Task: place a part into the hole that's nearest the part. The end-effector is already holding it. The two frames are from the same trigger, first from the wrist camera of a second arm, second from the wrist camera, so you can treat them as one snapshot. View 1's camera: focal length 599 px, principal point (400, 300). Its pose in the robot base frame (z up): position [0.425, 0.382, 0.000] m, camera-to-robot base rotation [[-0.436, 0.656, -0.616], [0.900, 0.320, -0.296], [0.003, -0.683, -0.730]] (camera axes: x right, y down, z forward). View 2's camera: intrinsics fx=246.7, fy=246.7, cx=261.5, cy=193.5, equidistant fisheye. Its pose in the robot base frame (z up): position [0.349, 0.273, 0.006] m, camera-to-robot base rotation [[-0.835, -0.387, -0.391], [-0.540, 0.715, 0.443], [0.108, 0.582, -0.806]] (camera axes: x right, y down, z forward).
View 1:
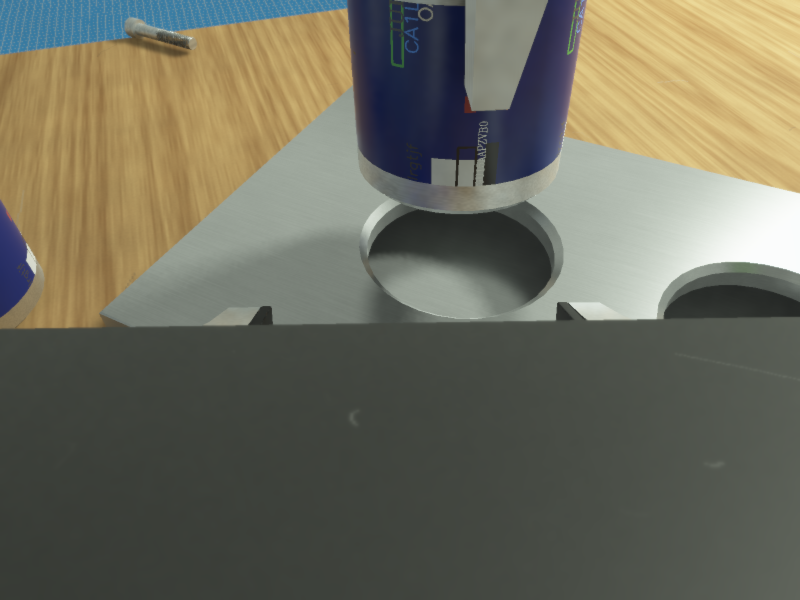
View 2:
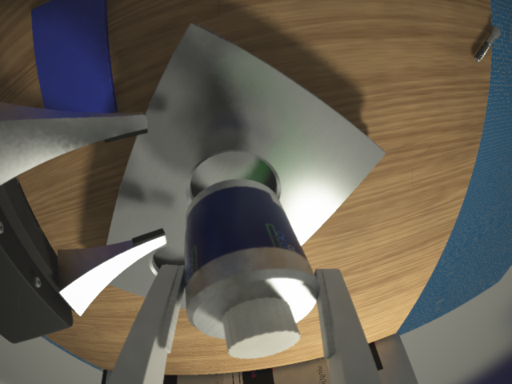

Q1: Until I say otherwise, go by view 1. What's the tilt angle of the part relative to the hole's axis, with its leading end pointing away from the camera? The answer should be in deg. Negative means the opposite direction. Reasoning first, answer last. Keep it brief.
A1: Leading end at (457, 166)
30 mm back along its center line: (463, 35)
If it were straight, that would be at (467, 41)
The difference has a component of 7.1 px further from the camera
At about 2.09 px/mm, that's 7.1 / 2.09 = 3.4 mm
Its rear end leans asin(3.4 / 30) = 7° that way, so its leading end points nearer to the camera
=> -7
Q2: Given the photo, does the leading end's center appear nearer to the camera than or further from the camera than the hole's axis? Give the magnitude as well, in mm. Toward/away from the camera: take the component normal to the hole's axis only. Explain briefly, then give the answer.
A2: View 1: leading end at (457, 166), hole at (460, 242)
View 2: leading end at (234, 218), hole at (233, 193)
Let g be the gap along the axis, d the offset away from view 1's camera, and s the offset to the right in view 1
s ≈ -2.8 mm
In view 1 it looks 18.2 mm out along the axis: 0.75 g + 0.66 d + 0.01 s = 18.2
In view 2 it looks 0.0 mm across the axis (right is positive): 0.98 d - 0.2 s = 0.0
Solving: g = 24.8 mm, d = -0.6 mm
=> nearer, 0.6 mm
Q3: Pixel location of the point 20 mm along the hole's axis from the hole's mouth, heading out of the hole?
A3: (467, 181)
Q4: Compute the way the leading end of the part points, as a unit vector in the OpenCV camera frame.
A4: [0.02, 0.76, 0.65]
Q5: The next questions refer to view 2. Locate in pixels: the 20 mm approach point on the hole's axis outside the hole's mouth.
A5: (234, 216)
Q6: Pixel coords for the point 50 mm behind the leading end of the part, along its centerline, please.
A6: (255, 310)
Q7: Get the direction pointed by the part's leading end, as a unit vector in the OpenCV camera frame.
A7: [-0.22, -0.56, 0.79]
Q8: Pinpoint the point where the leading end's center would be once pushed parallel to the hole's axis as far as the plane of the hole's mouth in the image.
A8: (233, 189)
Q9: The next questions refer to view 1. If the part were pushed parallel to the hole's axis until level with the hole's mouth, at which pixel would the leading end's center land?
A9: (450, 243)
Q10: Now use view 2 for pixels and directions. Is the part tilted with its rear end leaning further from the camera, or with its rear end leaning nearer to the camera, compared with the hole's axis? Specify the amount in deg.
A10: nearer, 1 degree
